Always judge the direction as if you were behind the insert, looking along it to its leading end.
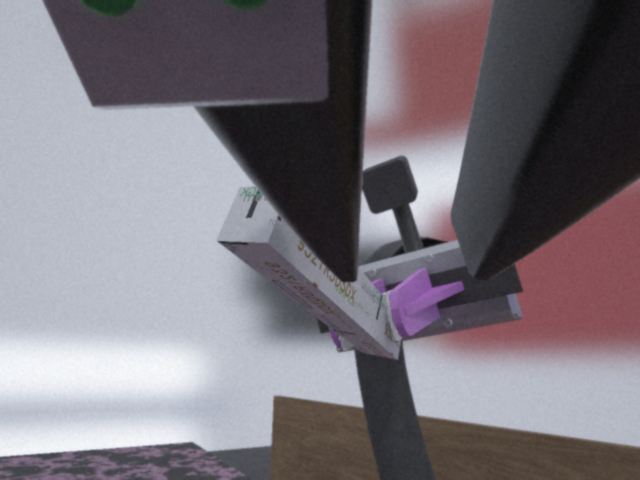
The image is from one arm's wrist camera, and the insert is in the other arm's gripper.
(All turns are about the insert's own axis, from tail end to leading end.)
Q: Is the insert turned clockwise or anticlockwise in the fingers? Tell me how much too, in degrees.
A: anticlockwise, 19.5°
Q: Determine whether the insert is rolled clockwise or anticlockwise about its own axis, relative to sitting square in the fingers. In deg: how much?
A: anticlockwise, 19.5°
